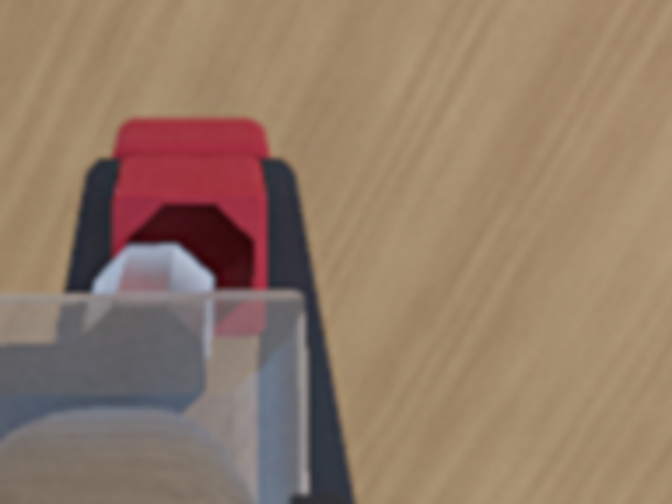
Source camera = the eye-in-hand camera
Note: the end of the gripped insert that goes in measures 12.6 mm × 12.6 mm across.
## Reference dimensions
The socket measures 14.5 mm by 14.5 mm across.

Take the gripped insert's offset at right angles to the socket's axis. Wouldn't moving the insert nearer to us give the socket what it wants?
Yes

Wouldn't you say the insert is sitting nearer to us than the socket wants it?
No

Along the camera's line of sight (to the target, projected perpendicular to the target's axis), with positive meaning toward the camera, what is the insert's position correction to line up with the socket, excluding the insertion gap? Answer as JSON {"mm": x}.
{"mm": 3}

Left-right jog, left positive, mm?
-4 mm

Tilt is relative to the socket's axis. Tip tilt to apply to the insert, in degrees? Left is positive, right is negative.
+2.5°

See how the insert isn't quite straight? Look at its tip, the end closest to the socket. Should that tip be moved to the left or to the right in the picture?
Left

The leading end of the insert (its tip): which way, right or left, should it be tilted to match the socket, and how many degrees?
Left, 2.5°

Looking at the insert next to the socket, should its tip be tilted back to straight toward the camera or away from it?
Its tip should be tilted back away from the camera.

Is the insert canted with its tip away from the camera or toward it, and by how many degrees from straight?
Tip toward the camera, 1.6°
